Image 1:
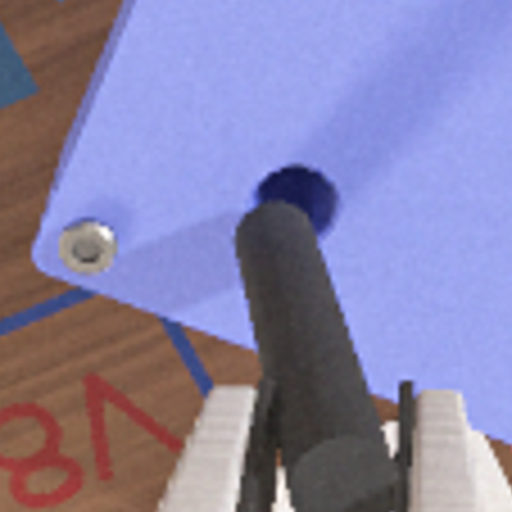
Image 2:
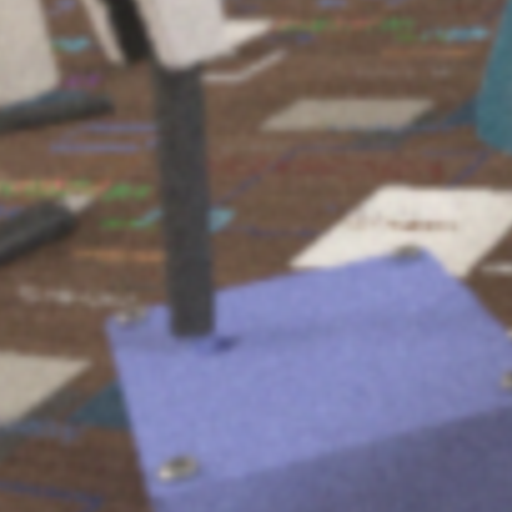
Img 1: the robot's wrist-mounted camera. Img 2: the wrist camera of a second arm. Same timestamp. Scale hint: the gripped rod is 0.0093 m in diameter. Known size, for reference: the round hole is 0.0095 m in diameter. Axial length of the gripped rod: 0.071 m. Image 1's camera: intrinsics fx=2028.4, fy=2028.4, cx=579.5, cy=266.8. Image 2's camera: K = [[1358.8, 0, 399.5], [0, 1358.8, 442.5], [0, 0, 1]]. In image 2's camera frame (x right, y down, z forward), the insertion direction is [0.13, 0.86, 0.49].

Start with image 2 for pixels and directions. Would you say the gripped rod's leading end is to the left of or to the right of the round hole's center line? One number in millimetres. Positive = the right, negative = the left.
-3.5

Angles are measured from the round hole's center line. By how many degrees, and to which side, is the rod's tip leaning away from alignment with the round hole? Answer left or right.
9 degrees, left

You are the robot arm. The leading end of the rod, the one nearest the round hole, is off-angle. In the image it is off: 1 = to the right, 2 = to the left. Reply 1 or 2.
2
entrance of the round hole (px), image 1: (294, 206)
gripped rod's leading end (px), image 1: (274, 240)
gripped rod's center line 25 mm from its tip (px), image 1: (294, 310)
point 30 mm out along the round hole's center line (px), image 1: (292, 320)
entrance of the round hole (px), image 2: (213, 343)
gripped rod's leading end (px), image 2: (192, 329)
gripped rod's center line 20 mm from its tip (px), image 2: (186, 233)
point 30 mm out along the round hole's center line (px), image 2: (181, 198)
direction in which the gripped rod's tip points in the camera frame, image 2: [-0.02, 0.87, 0.49]
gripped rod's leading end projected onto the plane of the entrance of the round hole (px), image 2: (196, 345)
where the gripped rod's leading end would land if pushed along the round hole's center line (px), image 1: (275, 228)

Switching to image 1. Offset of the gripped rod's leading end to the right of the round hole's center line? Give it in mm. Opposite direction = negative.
-2.1

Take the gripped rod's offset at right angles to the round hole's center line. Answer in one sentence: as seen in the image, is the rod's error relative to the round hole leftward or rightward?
Its error is leftward.
